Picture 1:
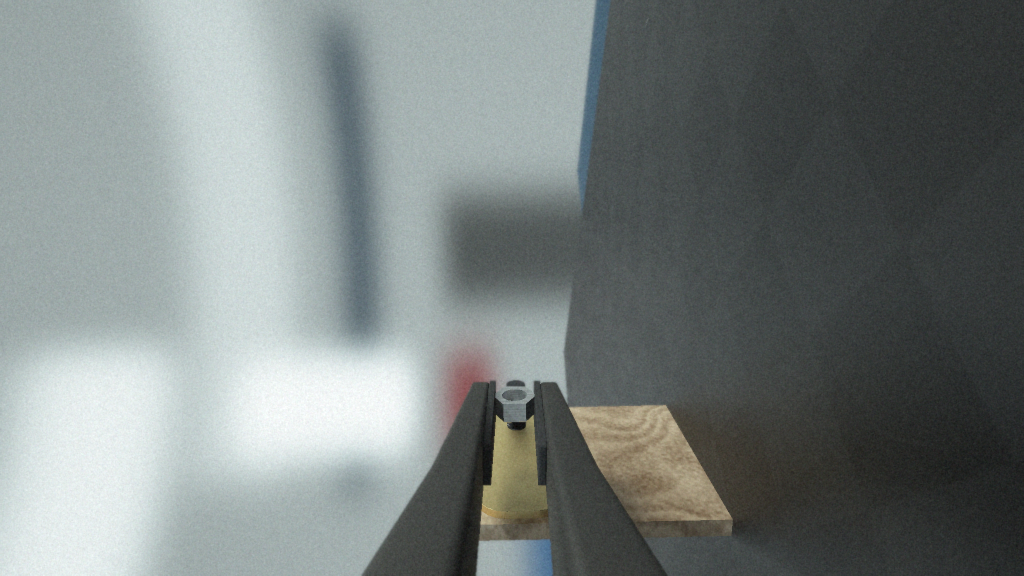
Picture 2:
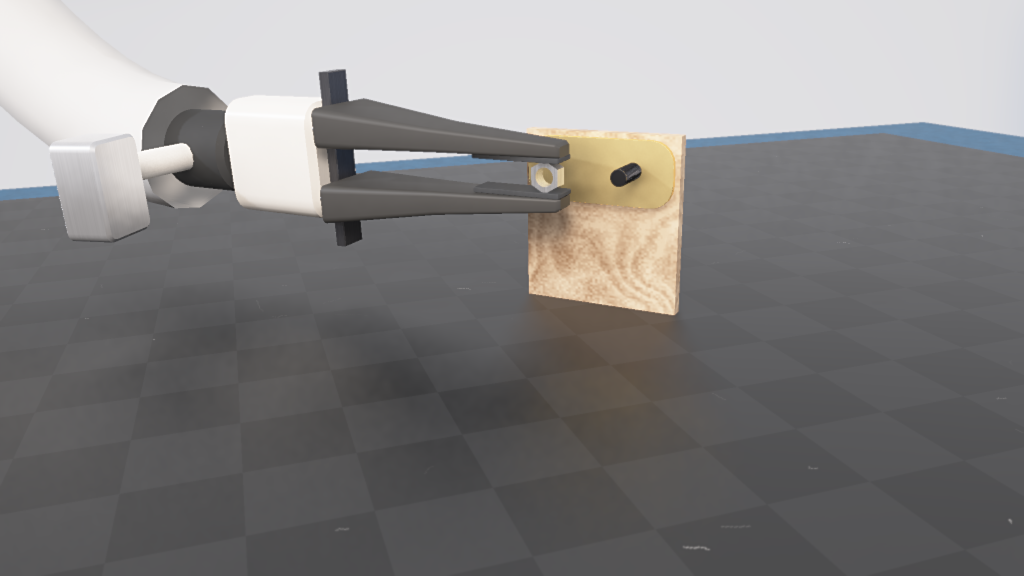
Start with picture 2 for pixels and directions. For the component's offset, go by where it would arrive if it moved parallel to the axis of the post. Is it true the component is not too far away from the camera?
No
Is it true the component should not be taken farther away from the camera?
Yes
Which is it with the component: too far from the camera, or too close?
Too far from the camera, 27.3 mm.
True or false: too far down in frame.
False
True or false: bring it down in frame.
True
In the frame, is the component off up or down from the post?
up
